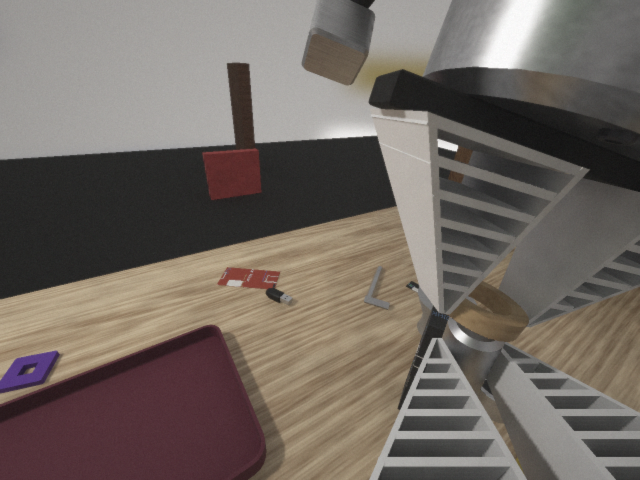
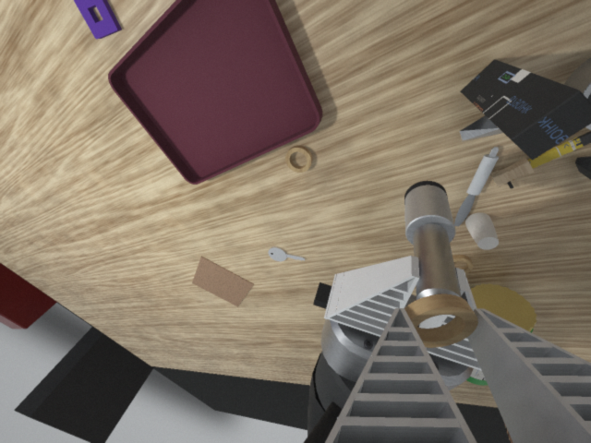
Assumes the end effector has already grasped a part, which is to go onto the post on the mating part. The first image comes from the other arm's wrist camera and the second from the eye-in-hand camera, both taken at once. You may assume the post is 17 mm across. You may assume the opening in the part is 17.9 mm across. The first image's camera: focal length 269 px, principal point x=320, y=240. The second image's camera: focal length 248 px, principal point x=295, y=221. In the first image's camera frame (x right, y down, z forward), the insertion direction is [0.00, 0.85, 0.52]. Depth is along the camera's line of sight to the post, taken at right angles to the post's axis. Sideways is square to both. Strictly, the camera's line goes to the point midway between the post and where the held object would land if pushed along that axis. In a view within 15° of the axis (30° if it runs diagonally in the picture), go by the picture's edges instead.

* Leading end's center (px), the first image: x=471, y=309
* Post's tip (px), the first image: x=477, y=325
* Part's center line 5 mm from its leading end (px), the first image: x=479, y=297
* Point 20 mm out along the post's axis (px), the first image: x=497, y=278
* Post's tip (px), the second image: x=439, y=305
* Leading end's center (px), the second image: x=433, y=315
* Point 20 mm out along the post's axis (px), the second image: x=445, y=352
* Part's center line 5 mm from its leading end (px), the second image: x=438, y=326
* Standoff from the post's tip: 6.5 mm
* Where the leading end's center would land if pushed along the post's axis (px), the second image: x=431, y=301
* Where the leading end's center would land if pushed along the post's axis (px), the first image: x=466, y=323
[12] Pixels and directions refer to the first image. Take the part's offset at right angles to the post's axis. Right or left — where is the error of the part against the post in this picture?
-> Left
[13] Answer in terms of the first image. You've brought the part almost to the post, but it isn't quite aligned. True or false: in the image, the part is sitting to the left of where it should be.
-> True
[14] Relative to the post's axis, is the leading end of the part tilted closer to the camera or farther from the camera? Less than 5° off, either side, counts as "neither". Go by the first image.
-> Closer
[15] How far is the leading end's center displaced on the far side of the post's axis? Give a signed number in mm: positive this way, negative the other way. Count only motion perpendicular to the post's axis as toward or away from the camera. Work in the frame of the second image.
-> -2.2
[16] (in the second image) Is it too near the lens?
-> Yes
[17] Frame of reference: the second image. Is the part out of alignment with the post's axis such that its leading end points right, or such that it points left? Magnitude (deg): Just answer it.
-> Left, 18°
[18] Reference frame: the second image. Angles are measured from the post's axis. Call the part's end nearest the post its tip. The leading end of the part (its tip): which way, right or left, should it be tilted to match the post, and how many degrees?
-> Right, 18°
